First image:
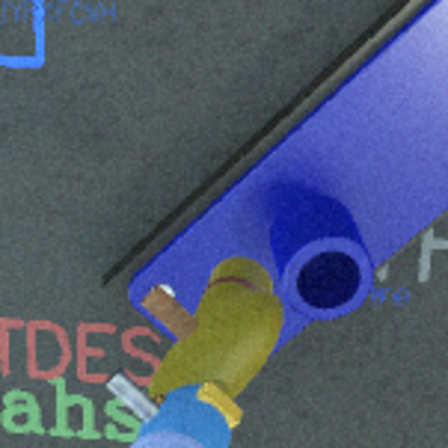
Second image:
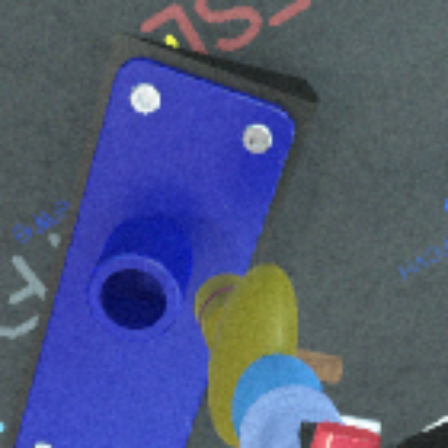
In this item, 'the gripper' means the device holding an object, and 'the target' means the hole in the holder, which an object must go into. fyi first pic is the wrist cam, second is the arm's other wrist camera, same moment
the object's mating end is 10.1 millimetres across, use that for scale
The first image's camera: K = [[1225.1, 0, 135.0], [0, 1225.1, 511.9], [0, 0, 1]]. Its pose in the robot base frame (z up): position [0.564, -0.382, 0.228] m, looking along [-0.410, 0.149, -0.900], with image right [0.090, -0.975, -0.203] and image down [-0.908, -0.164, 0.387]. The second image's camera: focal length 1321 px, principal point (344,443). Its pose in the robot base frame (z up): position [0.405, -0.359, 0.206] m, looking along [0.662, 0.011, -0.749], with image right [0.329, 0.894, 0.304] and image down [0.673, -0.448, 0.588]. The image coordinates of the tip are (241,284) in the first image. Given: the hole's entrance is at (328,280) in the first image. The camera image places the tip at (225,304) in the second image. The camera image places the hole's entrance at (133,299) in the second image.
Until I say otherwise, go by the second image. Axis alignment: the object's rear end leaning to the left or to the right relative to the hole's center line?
Right

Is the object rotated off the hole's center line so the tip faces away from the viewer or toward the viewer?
Away

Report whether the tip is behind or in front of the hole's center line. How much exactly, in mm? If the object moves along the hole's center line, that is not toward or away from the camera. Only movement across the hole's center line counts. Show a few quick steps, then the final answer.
The second image: tip at (225,304), hole at (133,299)
The first image: tip at (241,284), hole at (328,280)
Let g be the gap along the axis, d the offset away from the second image's camera, and s the offset to the right in the second image
s ≈ 13.9 mm
In the second image it looks -4.5 mm out along the axis: 0.45 g + 0.89 d - 0.06 s = -4.5
In the first image it looks -4.4 mm out along the axis: 0.49 g - 0.33 d - 0.81 s = -4.4
Solving: g = 8.4 mm, d = -8.4 mm
Final answer: In front, 8.4 mm

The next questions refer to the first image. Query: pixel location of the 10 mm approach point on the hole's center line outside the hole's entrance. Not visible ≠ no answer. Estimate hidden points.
(339,309)

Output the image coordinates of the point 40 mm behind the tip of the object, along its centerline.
(189,422)

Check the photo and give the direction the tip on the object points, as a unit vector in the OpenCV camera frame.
[0.24, -0.60, 0.76]

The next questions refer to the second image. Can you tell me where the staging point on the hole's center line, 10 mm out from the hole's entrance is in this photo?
(122,327)

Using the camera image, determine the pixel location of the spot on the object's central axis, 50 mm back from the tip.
(288,428)

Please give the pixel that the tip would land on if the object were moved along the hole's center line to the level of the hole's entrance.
(231,282)

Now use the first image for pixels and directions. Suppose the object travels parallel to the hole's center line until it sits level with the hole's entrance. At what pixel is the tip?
(235,260)
